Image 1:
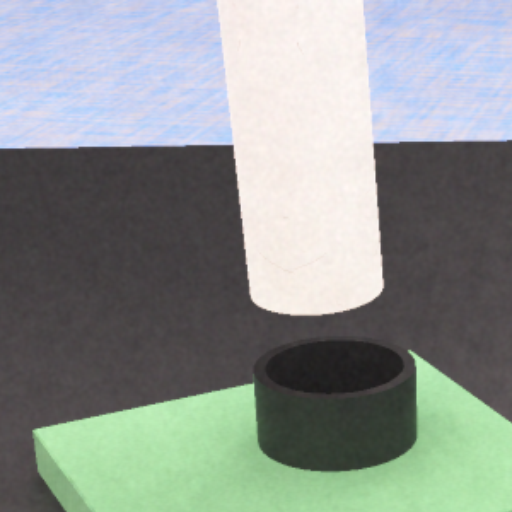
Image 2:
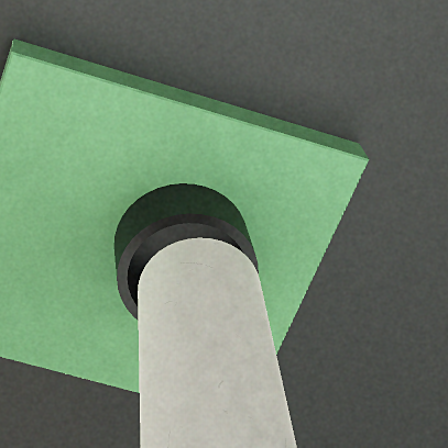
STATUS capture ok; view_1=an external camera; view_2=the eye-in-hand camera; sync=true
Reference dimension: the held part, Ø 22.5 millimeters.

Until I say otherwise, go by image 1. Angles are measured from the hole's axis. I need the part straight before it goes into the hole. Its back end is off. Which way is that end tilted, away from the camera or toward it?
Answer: Toward the camera.

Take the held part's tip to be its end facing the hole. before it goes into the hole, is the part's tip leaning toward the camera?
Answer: no

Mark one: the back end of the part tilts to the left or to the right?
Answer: left

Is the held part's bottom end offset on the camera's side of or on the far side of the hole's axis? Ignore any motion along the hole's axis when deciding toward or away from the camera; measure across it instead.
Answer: far side

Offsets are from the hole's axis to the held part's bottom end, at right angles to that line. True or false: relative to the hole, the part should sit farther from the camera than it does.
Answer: False
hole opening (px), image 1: (335, 365)
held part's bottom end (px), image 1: (317, 289)
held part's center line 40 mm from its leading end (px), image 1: (295, 55)
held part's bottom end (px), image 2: (199, 291)
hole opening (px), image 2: (187, 276)
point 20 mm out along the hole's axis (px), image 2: (199, 333)
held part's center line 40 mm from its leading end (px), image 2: (215, 431)
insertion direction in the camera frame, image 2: [-0.01, -0.40, 0.91]
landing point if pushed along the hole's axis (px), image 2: (191, 257)
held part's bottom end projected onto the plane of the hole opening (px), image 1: (320, 358)

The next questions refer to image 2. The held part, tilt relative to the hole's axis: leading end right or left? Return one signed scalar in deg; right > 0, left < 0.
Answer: 3

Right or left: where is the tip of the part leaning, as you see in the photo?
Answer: right
